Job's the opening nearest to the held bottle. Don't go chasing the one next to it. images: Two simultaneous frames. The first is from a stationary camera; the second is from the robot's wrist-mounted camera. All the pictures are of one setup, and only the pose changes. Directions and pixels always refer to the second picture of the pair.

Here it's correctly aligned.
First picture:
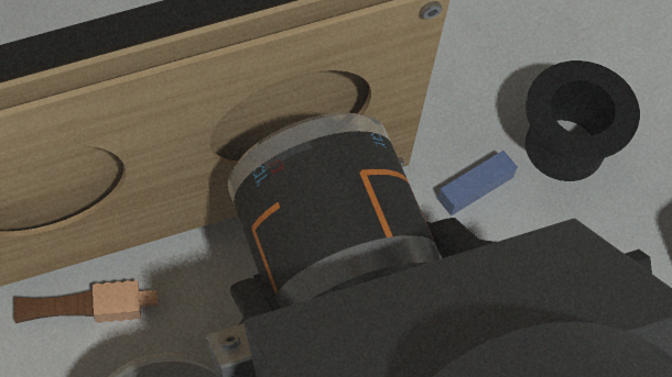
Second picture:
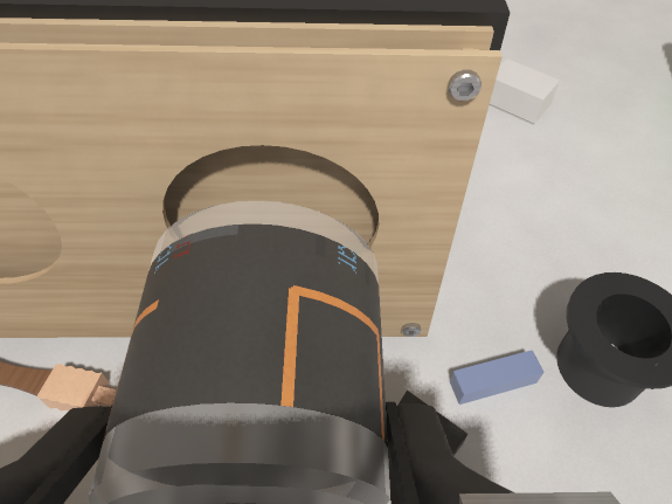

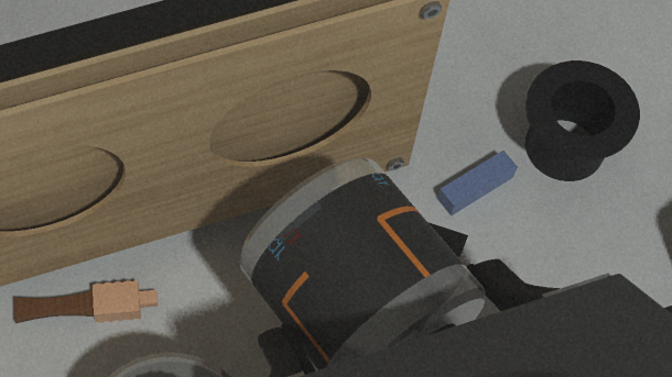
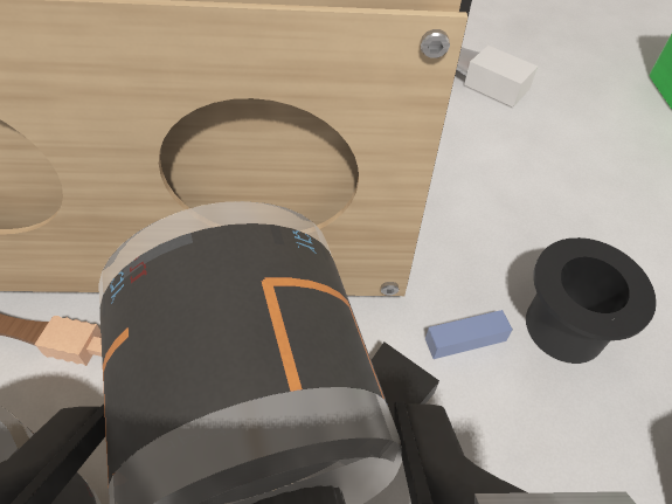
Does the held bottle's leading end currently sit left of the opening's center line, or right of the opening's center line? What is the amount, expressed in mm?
Left, 6 mm
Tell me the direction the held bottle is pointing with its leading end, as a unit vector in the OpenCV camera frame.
[-0.31, -0.74, 0.59]

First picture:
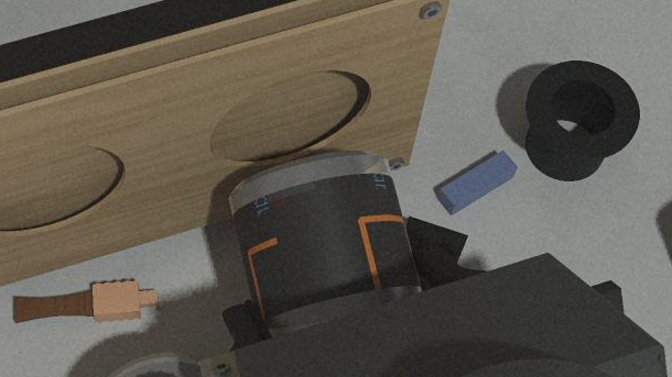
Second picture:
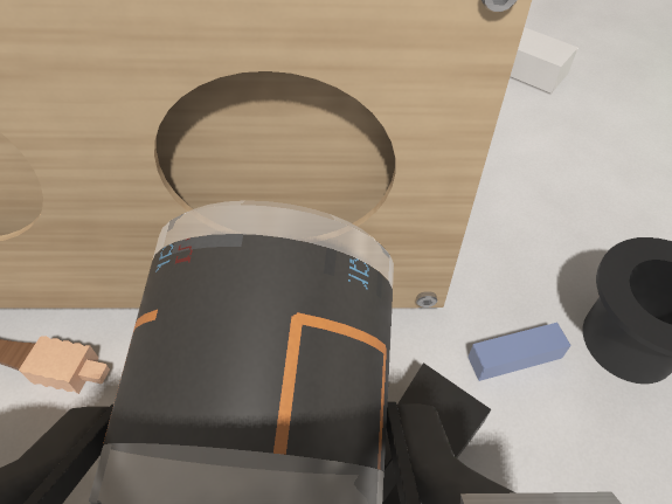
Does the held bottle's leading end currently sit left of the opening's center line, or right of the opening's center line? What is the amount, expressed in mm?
Right, 2 mm
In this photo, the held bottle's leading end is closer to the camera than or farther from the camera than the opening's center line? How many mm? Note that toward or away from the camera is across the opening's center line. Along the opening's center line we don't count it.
Farther, 10 mm
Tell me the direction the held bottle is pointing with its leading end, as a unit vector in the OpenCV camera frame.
[0.08, -0.89, 0.46]

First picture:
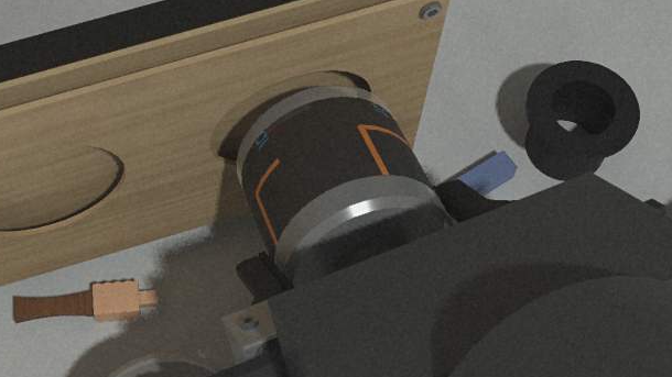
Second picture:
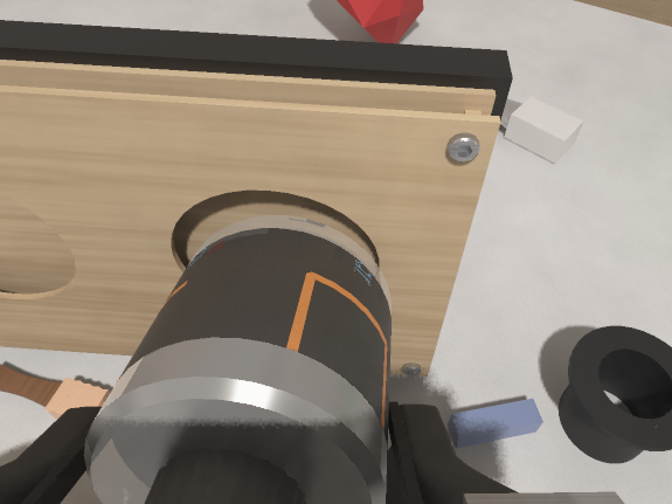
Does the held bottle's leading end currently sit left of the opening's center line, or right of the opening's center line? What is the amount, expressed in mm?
Right, 5 mm
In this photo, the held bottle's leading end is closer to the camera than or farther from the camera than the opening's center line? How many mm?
Farther, 2 mm
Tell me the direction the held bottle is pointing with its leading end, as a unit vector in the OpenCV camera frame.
[0.08, -0.49, 0.87]

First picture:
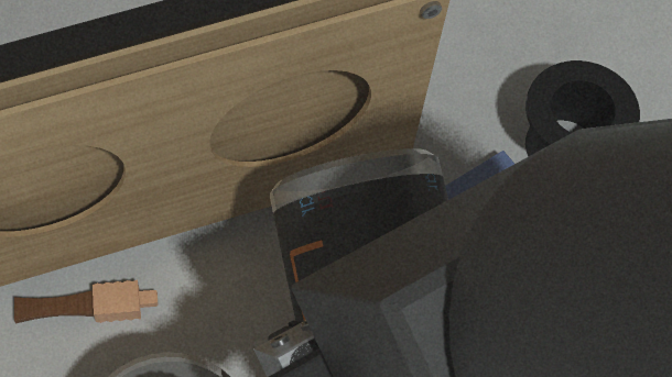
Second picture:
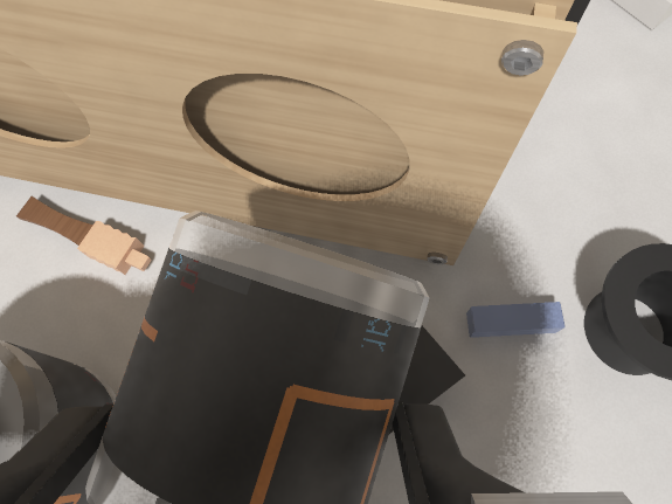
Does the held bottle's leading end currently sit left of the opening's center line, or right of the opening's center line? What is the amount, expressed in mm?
Right, 8 mm
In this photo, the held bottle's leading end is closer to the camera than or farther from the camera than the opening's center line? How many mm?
Closer, 8 mm
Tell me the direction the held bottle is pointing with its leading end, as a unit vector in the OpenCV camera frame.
[0.30, -0.95, 0.10]
